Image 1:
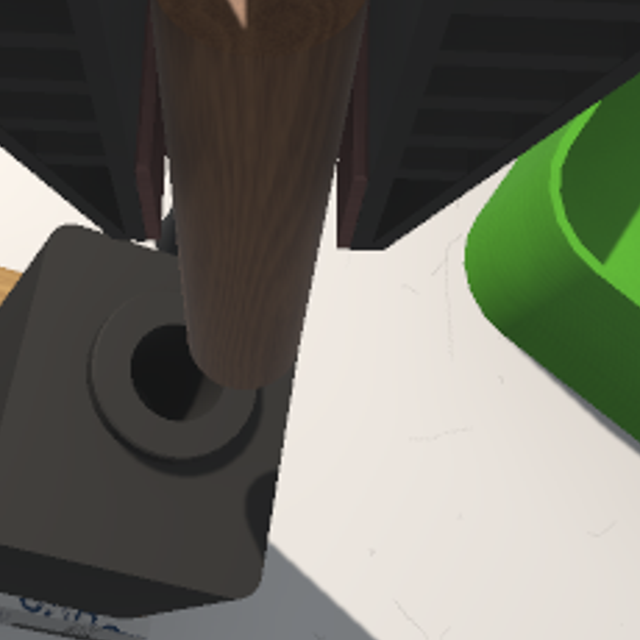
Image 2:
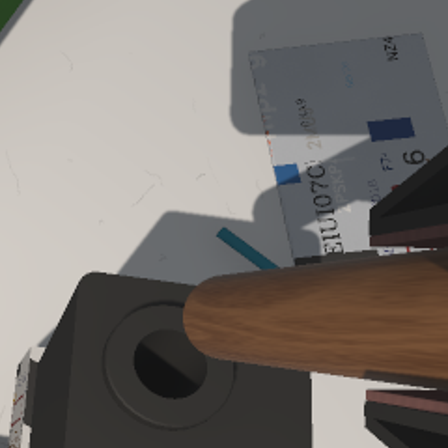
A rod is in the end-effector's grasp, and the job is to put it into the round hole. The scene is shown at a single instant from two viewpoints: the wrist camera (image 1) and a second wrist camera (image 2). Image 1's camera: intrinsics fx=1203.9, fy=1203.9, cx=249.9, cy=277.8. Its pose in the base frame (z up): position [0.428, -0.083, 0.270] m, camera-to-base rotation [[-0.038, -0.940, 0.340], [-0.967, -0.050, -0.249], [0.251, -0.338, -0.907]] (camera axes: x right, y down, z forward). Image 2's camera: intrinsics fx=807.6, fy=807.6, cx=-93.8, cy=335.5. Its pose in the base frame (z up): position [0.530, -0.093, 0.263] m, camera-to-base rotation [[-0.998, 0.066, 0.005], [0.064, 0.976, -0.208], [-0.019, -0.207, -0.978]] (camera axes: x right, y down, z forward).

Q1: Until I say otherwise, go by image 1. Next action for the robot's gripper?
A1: Tilt the rod's rear end 22 degrees to the right, pivoting on its tip. Shift the rod 1 mm toward the top of the picture. Then slide it straight in.
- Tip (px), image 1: [244, 335]
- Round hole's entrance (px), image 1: [178, 372]
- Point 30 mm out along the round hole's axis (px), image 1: [255, 318]
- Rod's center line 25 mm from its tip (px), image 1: [247, 271]
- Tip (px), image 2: [225, 317]
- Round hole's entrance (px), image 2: [170, 363]
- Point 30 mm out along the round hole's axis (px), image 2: [224, 309]
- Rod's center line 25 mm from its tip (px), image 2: [294, 317]
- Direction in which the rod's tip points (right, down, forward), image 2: [-0.01, -0.03, 1.00]
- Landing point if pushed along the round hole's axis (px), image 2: [176, 363]
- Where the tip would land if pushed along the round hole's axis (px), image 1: [177, 380]
